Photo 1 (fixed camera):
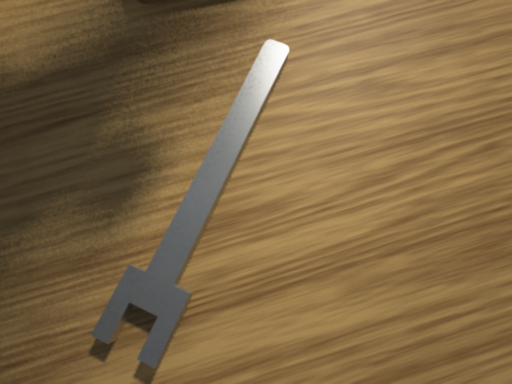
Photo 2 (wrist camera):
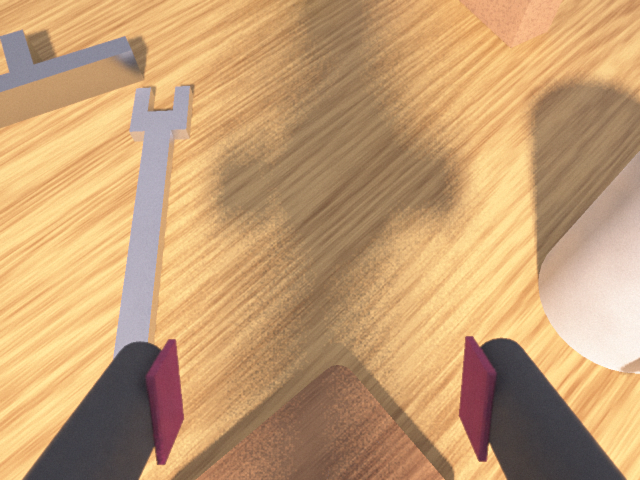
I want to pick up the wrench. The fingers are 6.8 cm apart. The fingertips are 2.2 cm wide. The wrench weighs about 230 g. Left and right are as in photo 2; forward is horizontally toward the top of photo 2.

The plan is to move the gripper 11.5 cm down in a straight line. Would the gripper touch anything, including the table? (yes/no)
yes
